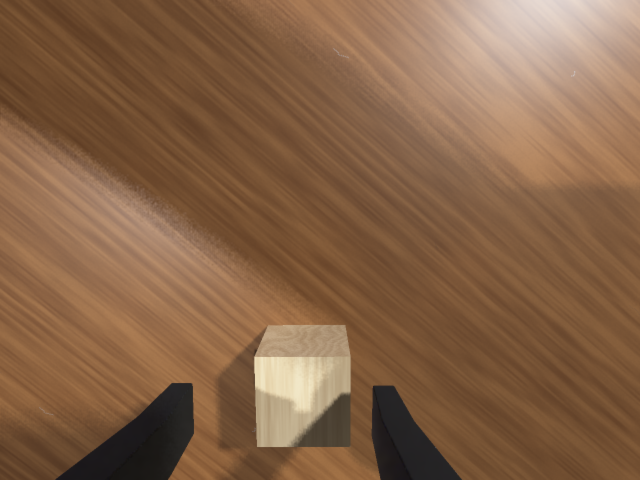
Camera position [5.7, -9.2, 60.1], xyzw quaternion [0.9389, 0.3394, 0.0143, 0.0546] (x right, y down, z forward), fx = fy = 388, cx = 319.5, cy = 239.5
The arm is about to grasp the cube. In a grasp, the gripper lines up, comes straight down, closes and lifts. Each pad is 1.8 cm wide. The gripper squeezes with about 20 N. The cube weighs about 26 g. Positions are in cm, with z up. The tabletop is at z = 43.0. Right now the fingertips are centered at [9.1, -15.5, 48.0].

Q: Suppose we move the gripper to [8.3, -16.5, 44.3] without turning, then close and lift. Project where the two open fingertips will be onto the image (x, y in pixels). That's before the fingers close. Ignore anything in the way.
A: [192, 368] and [330, 370]

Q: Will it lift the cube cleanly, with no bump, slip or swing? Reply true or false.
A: false
